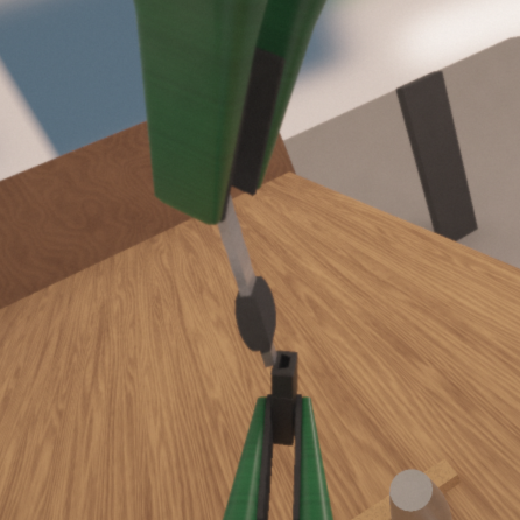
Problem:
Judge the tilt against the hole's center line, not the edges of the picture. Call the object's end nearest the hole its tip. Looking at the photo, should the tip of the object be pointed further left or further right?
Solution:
It should be pointed further left.
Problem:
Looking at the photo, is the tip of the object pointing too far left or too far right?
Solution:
It's pointing too far right.
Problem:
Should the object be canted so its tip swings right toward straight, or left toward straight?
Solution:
Left
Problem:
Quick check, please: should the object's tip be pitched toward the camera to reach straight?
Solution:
No
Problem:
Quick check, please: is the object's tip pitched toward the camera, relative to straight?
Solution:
Yes
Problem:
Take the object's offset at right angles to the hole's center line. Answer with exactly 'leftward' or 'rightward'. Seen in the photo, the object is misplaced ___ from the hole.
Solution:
leftward
